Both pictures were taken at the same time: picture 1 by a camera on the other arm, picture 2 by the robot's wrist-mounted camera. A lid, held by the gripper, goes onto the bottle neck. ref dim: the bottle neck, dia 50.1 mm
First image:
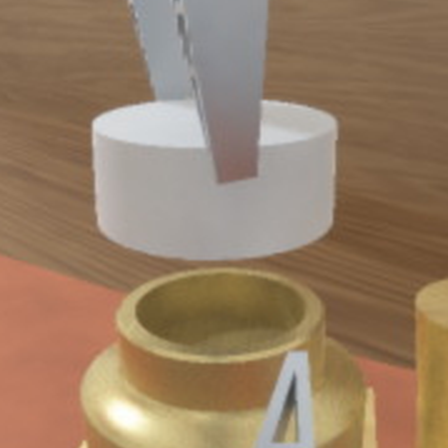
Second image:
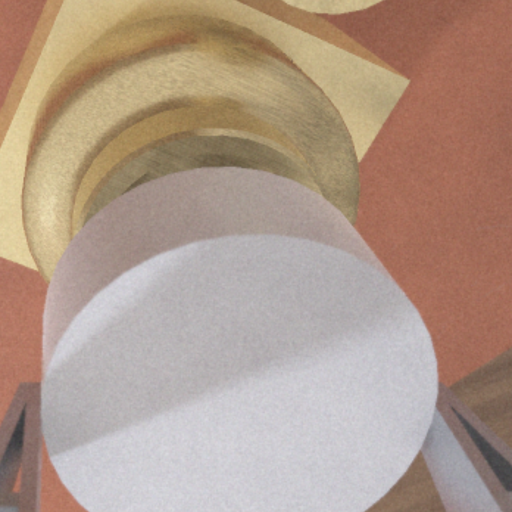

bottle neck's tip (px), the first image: (220, 306)
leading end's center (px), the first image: (215, 216)
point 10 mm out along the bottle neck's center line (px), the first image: (219, 268)
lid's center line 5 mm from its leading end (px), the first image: (215, 195)
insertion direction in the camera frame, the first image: [0.00, 0.96, 0.27]
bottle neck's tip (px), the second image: (205, 255)
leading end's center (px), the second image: (209, 320)
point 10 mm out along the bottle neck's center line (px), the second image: (214, 282)
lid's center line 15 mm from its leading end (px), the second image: (227, 376)
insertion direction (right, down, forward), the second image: [0.00, -0.40, 0.92]
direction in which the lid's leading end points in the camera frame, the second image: [-0.01, -0.40, 0.92]
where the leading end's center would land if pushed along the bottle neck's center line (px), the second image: (190, 256)
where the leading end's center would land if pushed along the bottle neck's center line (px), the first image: (217, 302)
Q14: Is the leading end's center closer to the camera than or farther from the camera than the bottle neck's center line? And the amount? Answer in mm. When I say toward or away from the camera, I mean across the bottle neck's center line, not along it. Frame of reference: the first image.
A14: 2.6 mm farther
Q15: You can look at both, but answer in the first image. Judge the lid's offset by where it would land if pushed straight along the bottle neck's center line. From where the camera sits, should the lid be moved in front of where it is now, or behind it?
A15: in front
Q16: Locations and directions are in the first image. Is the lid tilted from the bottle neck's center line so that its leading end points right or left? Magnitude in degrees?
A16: 1 deg left
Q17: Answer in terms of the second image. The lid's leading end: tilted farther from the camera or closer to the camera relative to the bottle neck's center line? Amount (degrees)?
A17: 0 deg
